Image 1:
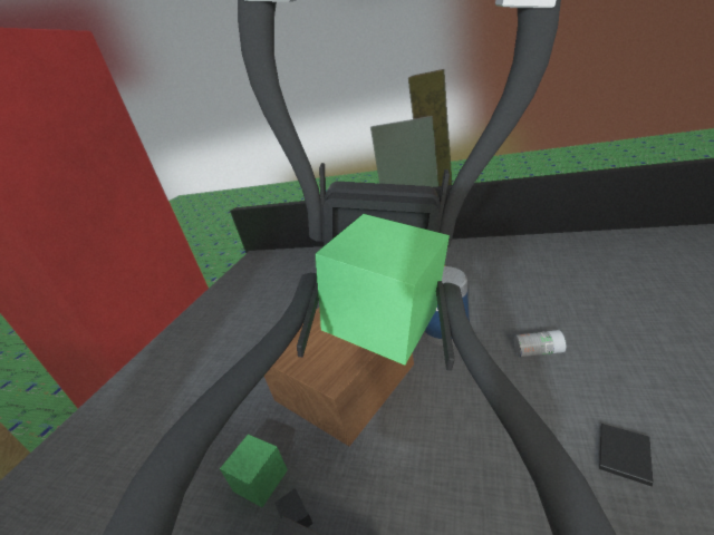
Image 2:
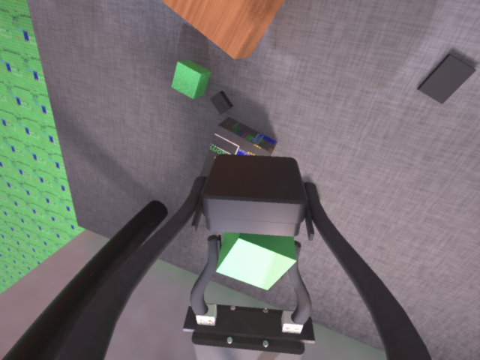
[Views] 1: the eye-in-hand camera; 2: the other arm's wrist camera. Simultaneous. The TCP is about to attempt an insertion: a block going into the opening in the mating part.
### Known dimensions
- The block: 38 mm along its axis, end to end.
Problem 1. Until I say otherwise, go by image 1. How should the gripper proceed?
Tilt the block's tail end 24° to the right and 4° toward the viewer, pivoting on its leading end. Shift the block 10.9 mm to the left and 2.7 mm away from the viewer. Then push it straight in.
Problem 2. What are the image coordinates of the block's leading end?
(401, 262)
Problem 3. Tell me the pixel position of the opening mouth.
(377, 253)
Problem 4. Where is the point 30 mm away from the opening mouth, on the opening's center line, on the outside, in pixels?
(374, 286)
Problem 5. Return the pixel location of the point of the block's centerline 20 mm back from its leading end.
(381, 286)
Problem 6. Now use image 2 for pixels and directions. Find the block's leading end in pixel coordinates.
(268, 226)
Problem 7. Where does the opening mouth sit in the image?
(253, 205)
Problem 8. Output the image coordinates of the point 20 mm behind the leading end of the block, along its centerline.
(255, 243)
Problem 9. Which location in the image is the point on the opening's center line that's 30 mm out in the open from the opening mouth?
(251, 240)
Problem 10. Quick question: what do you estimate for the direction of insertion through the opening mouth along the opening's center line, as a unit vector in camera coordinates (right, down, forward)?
[0.02, -0.87, -0.49]
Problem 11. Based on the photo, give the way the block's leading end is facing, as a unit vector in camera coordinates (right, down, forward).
[0.41, -0.73, -0.55]
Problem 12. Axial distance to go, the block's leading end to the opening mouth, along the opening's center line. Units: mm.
13.6 mm
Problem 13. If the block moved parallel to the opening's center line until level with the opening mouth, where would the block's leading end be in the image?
(270, 209)
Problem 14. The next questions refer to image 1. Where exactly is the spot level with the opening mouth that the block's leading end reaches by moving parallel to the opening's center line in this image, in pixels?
(400, 248)
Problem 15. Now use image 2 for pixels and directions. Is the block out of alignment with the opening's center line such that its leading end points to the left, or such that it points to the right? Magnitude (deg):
24° right
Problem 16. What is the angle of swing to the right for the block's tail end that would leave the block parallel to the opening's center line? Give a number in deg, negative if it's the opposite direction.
24
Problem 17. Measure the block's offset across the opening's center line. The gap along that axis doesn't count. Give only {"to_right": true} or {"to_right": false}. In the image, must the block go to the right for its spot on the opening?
{"to_right": false}
